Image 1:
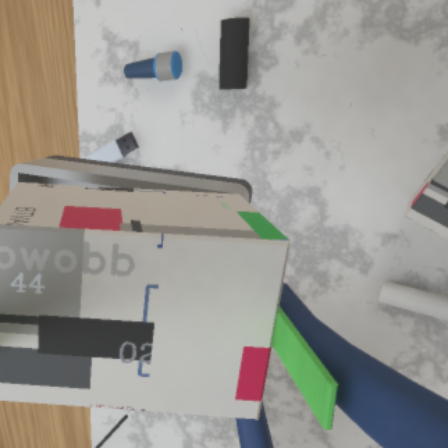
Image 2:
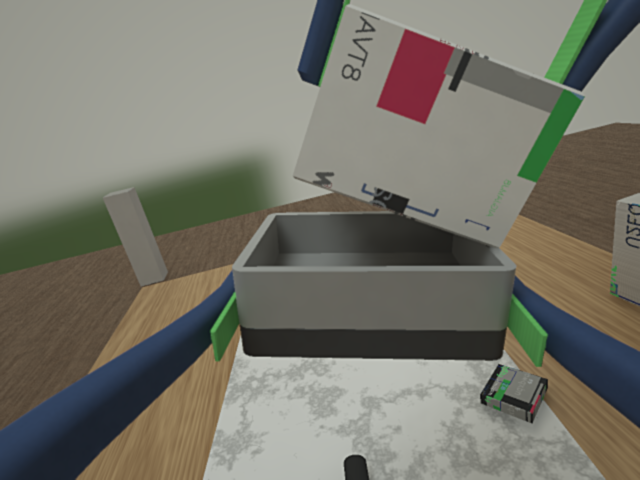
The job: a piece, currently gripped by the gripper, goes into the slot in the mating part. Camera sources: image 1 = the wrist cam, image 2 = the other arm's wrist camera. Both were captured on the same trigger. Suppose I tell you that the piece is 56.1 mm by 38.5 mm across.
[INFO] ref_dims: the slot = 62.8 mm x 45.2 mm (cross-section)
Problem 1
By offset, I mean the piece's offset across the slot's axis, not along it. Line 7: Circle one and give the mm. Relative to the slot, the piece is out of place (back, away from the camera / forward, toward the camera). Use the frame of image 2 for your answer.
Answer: Back, away from the camera, 6 mm
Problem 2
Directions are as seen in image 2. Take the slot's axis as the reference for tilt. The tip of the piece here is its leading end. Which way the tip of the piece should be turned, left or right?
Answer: It should be turned to the right.
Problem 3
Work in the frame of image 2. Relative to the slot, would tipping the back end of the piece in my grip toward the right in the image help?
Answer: No
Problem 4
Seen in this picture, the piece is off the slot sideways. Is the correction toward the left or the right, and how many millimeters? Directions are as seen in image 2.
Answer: Toward the left, 7 mm
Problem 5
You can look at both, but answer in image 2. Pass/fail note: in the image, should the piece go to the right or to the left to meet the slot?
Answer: To the left
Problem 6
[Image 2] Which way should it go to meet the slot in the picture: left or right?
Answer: Left
